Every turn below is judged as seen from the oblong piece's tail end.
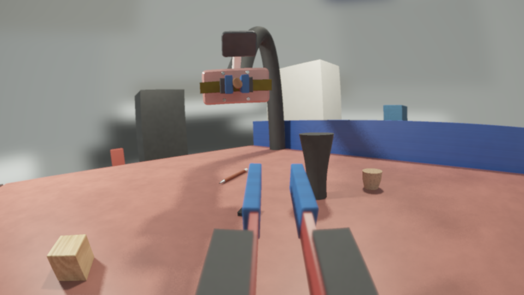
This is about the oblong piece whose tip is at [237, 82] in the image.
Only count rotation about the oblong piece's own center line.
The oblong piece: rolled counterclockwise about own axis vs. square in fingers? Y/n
No
